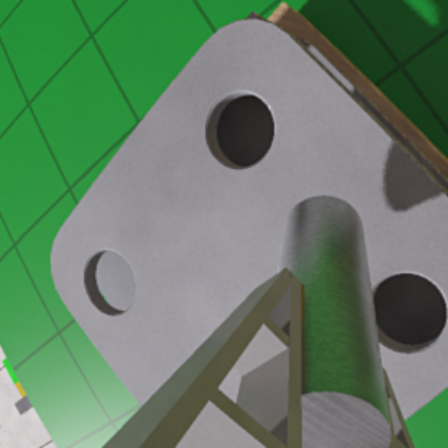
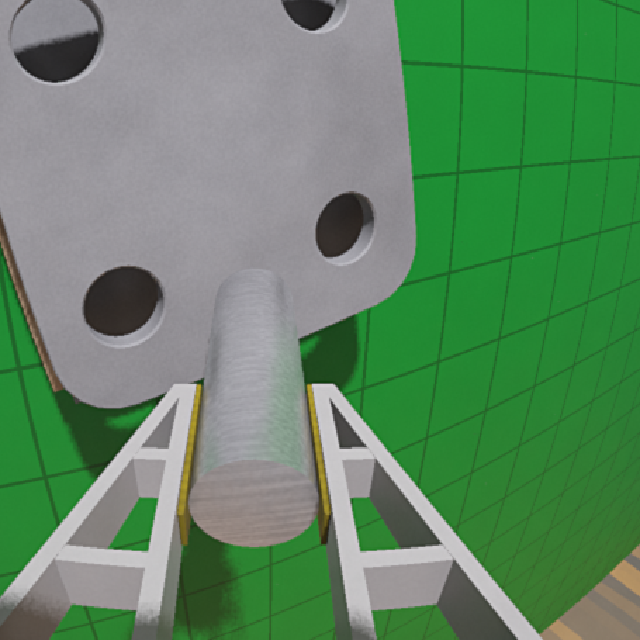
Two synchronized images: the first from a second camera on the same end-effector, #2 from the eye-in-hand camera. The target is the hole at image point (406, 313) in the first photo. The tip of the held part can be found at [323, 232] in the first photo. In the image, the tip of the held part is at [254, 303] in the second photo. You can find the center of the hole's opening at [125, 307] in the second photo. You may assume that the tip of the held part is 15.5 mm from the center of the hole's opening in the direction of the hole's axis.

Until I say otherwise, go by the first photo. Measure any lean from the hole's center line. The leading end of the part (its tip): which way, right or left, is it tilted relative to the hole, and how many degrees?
Left, 17°
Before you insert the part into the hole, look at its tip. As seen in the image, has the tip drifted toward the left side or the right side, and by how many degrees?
The left side, 17 degrees
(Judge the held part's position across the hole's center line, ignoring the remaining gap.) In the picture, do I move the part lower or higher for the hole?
Move it lower in the picture.
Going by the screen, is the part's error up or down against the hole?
The error is up on the screen.
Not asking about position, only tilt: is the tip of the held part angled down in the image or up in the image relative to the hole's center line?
Up
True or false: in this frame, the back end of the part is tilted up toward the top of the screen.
False
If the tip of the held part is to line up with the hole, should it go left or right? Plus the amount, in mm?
Right, 17.5 mm
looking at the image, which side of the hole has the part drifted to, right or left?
left
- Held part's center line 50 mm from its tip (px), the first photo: [323, 368]
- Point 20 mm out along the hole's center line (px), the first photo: [390, 334]
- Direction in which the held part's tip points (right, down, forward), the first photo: [0.00, -0.36, 0.93]
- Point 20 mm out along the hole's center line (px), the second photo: [148, 340]
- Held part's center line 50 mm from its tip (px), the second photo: [254, 436]
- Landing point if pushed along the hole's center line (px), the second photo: [227, 283]
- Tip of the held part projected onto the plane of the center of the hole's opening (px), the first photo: [342, 225]
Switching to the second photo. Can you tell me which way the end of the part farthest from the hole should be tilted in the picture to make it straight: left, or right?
Right
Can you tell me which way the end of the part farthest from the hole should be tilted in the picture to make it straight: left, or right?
Right
